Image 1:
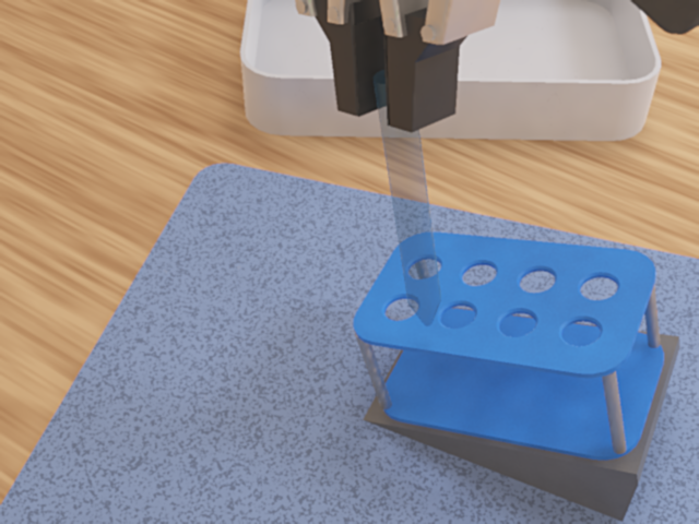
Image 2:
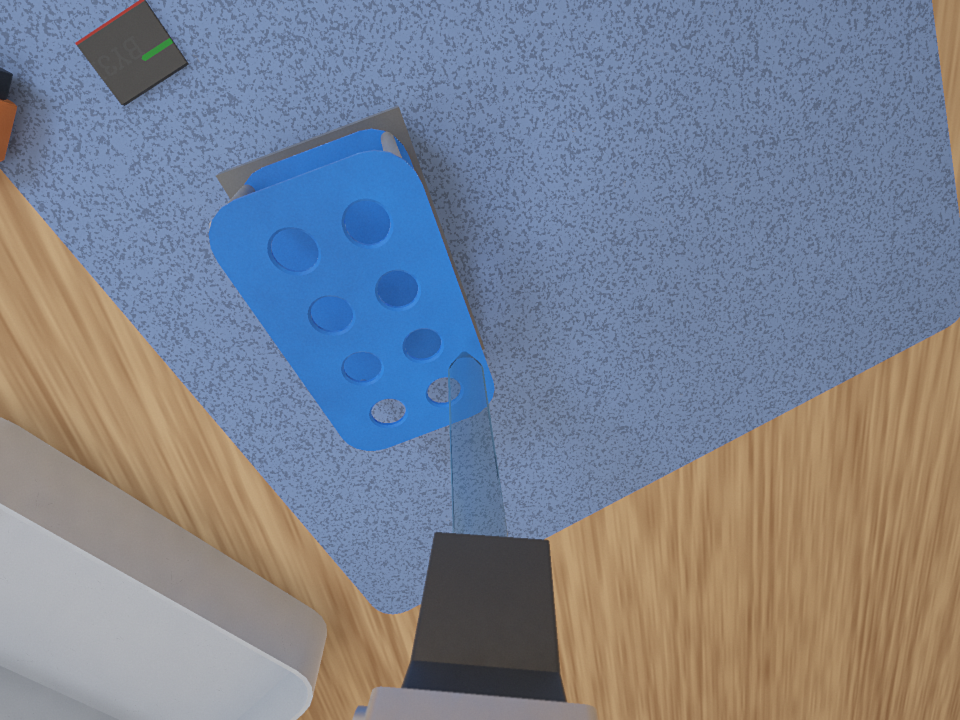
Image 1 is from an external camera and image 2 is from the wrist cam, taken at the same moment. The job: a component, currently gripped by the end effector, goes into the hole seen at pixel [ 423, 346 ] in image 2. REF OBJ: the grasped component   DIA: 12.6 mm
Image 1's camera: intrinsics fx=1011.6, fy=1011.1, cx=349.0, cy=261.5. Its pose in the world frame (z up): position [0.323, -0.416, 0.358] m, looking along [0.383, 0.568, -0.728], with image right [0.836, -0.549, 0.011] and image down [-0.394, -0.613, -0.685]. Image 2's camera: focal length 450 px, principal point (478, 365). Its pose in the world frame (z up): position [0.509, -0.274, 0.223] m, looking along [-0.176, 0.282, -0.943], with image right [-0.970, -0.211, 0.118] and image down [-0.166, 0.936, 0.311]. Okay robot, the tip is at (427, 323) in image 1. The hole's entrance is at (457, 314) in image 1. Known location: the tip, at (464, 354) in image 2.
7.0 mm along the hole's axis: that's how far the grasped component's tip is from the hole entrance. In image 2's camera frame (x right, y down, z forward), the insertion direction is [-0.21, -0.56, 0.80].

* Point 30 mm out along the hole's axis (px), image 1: (441, 256)
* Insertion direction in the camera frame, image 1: [0.26, 0.75, 0.61]
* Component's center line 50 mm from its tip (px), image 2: (472, 451)
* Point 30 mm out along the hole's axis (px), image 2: (433, 394)
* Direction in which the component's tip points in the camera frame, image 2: [-0.07, -0.56, 0.83]
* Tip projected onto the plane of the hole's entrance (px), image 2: (460, 345)
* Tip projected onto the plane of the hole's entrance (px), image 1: (431, 336)
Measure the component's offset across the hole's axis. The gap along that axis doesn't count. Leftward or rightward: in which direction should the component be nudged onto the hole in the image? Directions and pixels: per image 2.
Leftward
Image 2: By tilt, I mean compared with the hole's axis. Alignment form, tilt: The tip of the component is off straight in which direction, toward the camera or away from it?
The tip is off straight by 2° away from the camera.
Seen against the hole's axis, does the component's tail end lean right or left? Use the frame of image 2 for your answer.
Left
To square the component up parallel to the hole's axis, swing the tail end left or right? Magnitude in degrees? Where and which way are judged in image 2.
Right, 8°
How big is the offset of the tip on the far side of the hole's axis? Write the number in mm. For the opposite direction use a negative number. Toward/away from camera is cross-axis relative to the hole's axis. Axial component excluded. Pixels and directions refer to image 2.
4.0
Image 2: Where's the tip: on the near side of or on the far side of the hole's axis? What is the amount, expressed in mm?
Far side, 4.0 mm
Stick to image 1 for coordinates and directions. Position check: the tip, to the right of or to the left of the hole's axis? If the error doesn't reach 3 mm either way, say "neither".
Left
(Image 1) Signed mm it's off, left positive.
11.7 mm
